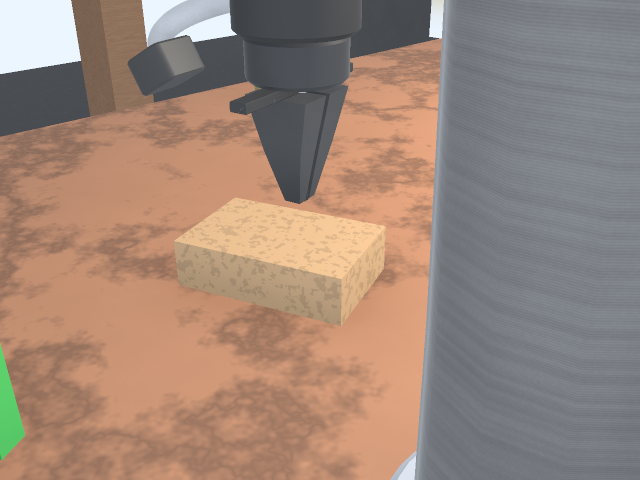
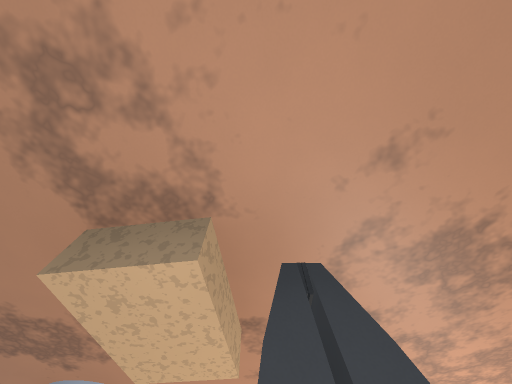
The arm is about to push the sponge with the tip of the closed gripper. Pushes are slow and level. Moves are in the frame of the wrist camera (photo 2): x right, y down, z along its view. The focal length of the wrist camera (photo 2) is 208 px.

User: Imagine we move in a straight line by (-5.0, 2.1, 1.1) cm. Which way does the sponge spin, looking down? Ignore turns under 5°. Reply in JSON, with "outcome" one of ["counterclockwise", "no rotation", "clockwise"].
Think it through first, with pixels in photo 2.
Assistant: The push goes from (299, 270) to (195, 303).
In photo 2, it goes mostly left.
The center of mass is at (169, 310).
The push's line passes through the center of mass.
Pushing left, through the center of mass, slides it with almost no turn.
Answer: {"outcome": "no rotation"}

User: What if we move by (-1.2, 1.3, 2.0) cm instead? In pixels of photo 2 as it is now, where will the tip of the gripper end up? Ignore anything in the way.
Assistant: (271, 279)

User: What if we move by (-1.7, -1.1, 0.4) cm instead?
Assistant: (262, 242)

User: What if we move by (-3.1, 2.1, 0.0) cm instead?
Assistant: (231, 317)
